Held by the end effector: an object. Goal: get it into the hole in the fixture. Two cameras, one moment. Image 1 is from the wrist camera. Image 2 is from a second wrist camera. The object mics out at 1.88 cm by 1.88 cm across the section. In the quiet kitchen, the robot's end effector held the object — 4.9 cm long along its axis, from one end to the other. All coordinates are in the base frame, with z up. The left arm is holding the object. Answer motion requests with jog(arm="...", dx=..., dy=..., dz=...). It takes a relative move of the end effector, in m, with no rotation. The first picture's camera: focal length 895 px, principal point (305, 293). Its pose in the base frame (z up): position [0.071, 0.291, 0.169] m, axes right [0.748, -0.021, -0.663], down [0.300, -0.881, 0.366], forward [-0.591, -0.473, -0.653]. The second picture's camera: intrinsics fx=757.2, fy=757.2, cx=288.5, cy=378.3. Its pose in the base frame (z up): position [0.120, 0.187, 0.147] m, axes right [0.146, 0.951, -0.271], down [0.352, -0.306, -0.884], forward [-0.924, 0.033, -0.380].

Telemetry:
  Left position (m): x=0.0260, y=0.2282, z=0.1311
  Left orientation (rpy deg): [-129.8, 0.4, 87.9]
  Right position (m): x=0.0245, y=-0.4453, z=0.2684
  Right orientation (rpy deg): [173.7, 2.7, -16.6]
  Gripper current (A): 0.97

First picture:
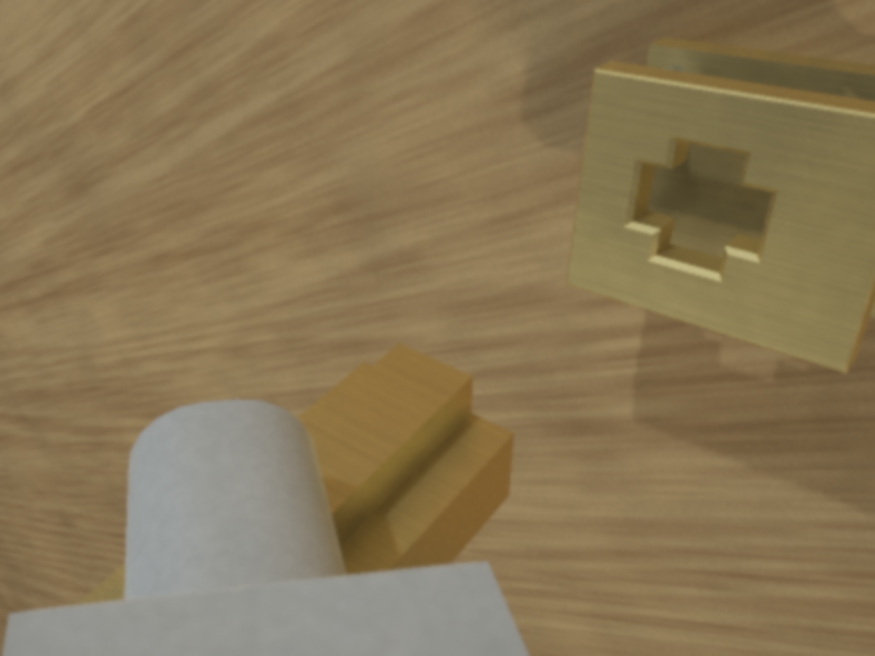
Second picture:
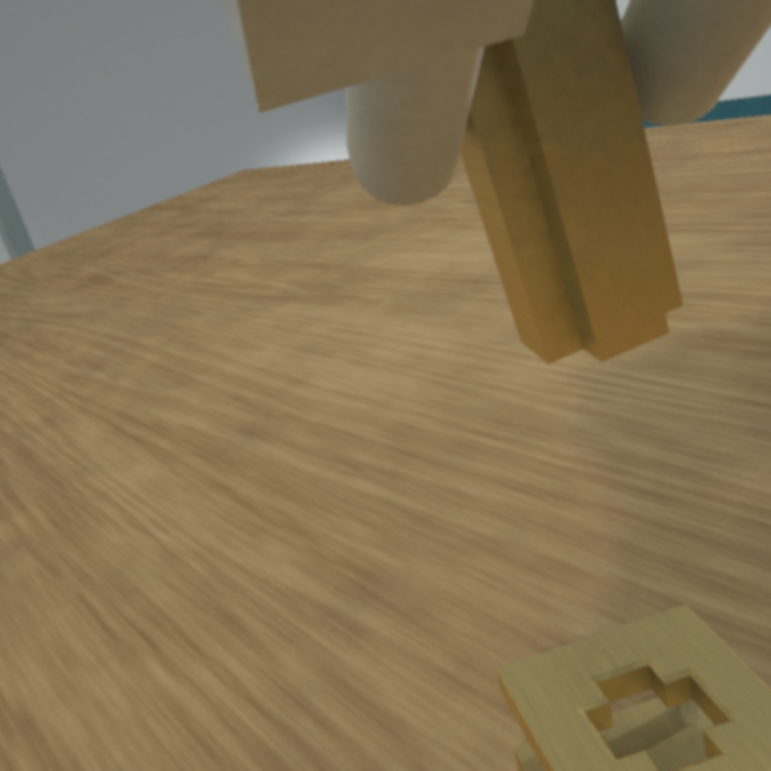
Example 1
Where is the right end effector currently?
x=0.0245, y=-0.4453, z=0.2684
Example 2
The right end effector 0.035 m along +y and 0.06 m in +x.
jog(arm="right", dx=0.0600, dy=0.0350, dz=0.0000)
